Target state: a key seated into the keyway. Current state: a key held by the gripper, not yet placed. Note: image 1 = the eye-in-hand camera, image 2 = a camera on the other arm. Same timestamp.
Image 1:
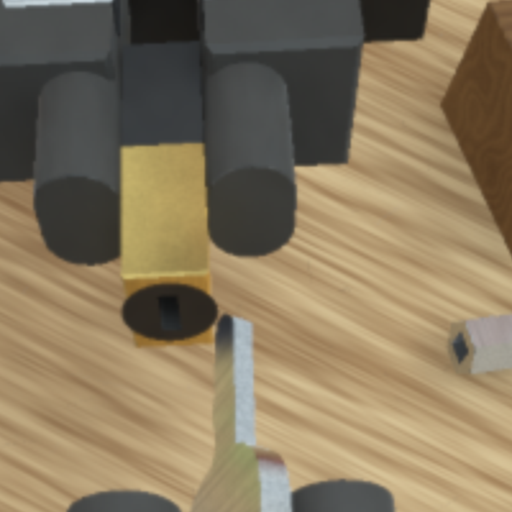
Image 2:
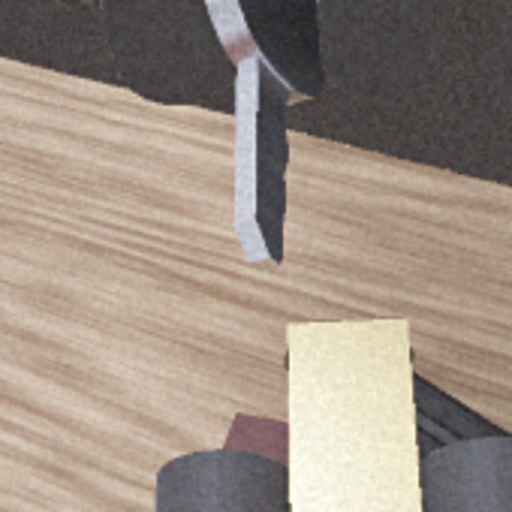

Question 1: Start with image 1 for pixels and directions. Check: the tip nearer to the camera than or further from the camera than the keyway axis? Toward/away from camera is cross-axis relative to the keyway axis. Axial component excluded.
nearer
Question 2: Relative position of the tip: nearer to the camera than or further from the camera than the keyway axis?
nearer
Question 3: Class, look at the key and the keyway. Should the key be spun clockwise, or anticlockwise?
anticlockwise
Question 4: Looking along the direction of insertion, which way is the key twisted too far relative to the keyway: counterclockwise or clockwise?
clockwise
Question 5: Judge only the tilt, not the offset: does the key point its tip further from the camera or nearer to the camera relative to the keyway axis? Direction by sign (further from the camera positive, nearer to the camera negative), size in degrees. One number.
7
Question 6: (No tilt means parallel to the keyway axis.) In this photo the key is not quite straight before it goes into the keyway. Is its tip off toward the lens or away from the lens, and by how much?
Away from the lens, 7°
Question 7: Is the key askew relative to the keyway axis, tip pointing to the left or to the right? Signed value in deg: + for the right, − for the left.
2
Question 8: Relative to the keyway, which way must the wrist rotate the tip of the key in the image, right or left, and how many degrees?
Left, 2 degrees
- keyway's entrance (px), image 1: [169, 313]
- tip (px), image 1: [228, 321]
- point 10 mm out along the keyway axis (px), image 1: [171, 372]
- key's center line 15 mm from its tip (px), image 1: [230, 411]
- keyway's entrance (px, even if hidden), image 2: [349, 361]
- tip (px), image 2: [265, 264]
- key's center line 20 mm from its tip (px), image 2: [267, 102]
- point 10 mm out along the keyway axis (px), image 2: [345, 283]
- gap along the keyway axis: 7.5 mm
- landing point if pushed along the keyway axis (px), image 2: [265, 326]
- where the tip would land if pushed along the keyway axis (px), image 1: [226, 275]
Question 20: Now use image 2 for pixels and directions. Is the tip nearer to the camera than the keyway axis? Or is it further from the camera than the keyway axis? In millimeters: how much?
7.5 mm nearer
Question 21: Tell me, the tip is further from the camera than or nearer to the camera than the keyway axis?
nearer
